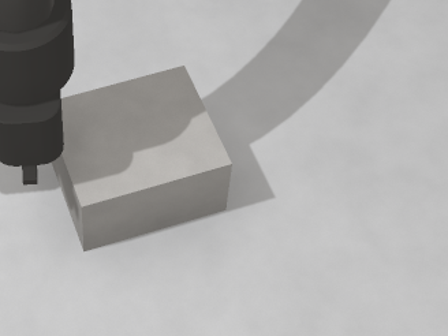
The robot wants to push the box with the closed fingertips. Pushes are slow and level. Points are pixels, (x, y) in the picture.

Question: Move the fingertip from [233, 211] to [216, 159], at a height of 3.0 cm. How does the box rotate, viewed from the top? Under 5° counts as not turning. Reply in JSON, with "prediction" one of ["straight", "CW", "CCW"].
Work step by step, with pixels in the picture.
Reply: In the picture, it goes mostly up.
The center of mass is at [134, 157].
The push's line passes right of the center of mass.
Pushing up, right of the center of mass, turns it counterclockwise.
Answer: {"prediction": "CCW"}
